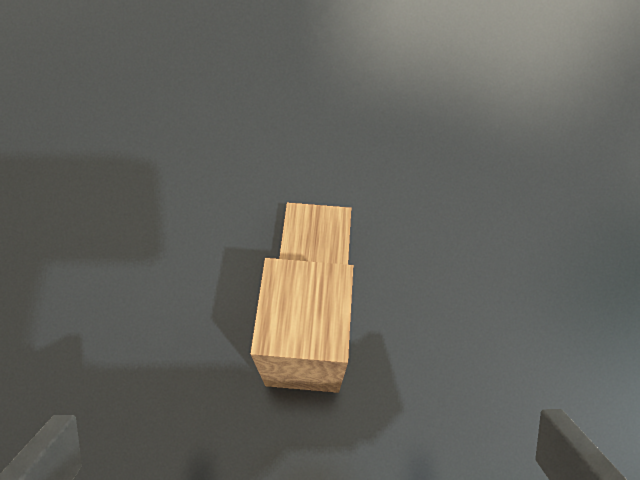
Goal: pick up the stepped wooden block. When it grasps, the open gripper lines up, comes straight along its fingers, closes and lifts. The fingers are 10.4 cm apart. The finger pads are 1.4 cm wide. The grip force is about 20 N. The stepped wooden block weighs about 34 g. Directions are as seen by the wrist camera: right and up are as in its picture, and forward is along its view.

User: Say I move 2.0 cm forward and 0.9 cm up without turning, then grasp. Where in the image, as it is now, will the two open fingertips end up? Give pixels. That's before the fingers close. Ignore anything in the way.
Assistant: [118, 374] and [501, 370]

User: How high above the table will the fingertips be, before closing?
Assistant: 5.5 cm

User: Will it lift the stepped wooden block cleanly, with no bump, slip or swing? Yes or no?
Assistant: No

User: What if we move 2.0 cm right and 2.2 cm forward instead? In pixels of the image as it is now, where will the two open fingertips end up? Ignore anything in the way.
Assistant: [195, 405] and [572, 401]

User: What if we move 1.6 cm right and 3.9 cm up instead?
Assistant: [153, 267] and [607, 264]

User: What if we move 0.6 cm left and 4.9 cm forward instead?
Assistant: [137, 376] and [451, 373]
